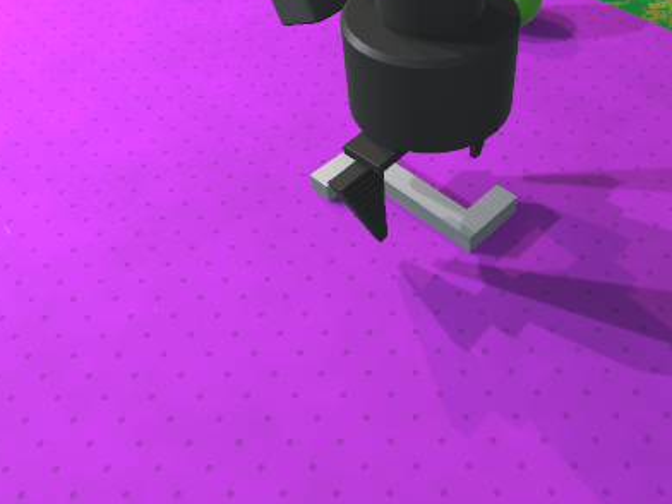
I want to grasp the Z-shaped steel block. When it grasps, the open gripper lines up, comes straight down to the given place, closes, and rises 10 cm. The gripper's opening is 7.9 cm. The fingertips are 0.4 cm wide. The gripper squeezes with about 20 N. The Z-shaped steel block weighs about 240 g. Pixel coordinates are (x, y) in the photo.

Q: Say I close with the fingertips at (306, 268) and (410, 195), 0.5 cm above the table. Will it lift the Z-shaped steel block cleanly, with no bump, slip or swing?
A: No.
